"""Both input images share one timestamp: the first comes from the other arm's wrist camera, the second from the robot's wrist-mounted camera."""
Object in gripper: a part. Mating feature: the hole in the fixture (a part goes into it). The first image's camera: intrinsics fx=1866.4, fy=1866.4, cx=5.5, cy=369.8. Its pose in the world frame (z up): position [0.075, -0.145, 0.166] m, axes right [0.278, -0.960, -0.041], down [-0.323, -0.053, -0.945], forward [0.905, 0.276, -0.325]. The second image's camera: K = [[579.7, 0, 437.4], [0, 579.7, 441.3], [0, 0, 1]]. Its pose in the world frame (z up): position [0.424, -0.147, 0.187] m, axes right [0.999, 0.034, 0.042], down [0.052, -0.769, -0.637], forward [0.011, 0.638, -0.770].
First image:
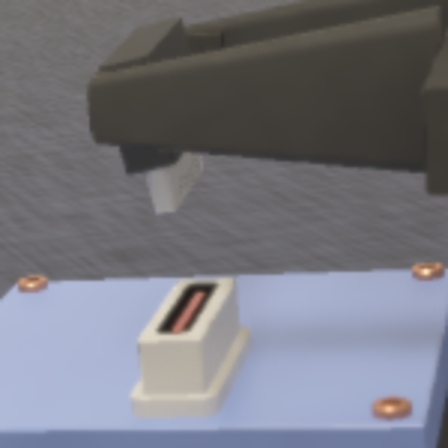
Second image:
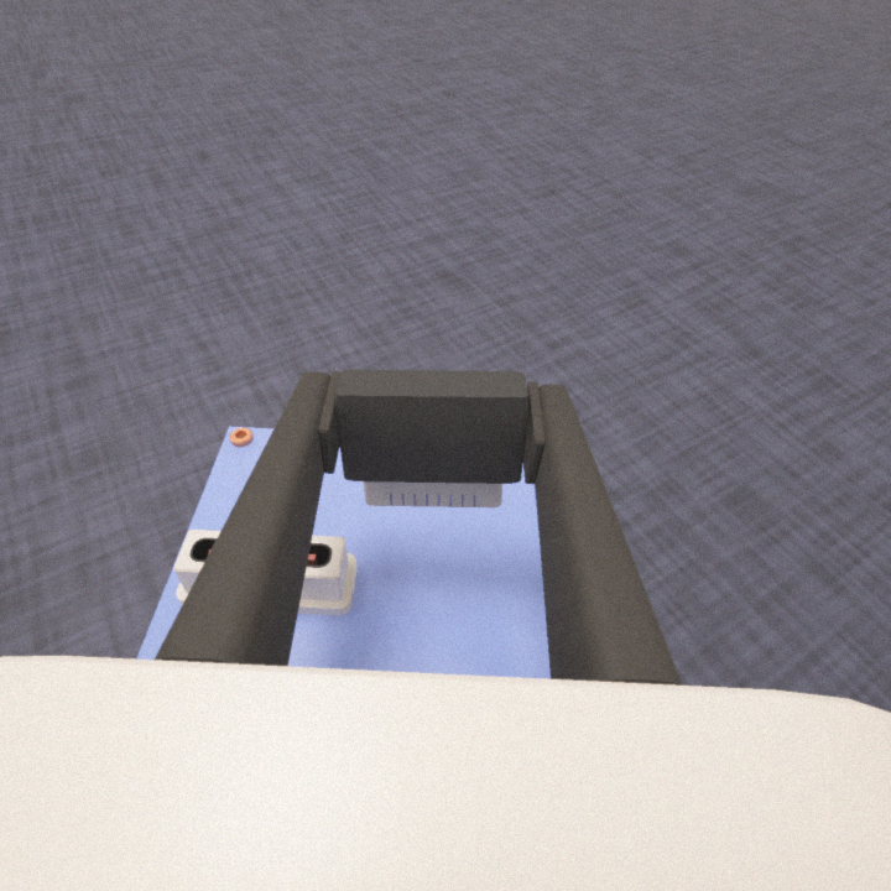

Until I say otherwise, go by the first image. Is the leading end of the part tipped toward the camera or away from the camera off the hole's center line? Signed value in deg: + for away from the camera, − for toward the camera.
1

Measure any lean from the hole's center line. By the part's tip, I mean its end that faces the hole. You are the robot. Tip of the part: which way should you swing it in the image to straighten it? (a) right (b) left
b

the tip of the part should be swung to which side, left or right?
left

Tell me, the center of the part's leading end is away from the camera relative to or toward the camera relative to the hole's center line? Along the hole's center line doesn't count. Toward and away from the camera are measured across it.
away

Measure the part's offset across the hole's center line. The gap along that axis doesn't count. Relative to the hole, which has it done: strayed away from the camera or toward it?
away

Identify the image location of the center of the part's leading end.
(180, 190)

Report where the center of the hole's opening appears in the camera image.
(188, 307)

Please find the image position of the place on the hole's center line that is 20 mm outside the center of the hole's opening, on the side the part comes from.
(178, 197)

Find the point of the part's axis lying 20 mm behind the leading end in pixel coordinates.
(154, 92)

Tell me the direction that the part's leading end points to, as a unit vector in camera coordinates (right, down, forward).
[0.28, 0.91, 0.30]

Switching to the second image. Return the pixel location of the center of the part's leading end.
(433, 500)

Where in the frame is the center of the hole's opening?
(261, 552)

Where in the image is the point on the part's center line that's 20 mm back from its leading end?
(432, 426)

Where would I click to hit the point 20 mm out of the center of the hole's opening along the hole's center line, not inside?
(244, 497)

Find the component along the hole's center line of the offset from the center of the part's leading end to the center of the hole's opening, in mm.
12

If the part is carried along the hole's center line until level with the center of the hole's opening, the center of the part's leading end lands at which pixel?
(431, 532)

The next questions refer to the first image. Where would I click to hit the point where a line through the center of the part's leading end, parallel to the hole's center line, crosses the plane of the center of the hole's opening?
(186, 251)
